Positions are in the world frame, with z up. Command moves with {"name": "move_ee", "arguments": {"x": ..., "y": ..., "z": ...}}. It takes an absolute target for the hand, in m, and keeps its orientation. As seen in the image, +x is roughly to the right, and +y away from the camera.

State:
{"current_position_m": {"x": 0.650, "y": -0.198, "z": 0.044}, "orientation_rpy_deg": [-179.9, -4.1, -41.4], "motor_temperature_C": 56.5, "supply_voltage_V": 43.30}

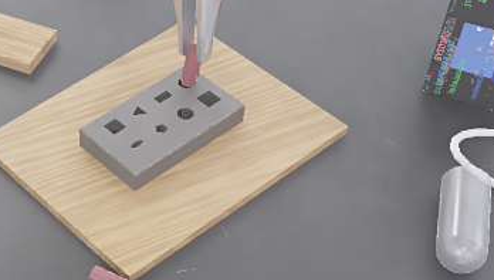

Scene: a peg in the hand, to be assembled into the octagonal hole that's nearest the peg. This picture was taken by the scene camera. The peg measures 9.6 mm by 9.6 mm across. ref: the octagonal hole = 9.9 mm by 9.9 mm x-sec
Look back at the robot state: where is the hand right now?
{"x": 0.650, "y": -0.198, "z": 0.044}
